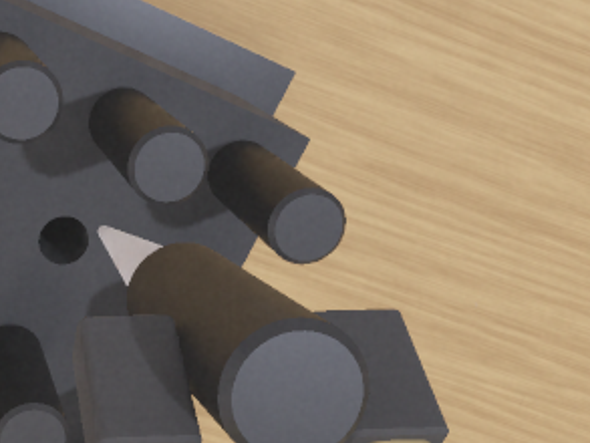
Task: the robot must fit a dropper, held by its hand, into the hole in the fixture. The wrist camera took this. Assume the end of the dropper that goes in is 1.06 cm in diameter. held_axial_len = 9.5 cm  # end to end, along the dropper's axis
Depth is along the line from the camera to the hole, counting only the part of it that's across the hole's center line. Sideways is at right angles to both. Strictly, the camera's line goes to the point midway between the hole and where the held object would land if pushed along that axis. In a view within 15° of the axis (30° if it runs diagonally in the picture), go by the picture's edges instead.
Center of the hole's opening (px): (63, 240)
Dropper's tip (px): (103, 231)
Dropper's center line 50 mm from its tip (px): (176, 292)
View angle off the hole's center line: 19 deg
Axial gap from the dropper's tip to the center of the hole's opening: 47 mm
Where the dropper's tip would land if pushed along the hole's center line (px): (63, 168)
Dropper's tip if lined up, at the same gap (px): (103, 317)
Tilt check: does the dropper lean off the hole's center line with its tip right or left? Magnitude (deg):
Left, 4 deg
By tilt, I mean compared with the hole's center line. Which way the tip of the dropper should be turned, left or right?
It should be turned to the right.
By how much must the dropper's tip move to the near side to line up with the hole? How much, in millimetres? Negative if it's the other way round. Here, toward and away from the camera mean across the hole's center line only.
-14
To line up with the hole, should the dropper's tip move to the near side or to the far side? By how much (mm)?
Far side, 14 mm
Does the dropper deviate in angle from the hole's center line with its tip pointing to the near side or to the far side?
Far side
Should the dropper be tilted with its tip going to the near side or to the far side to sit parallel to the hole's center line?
Near side
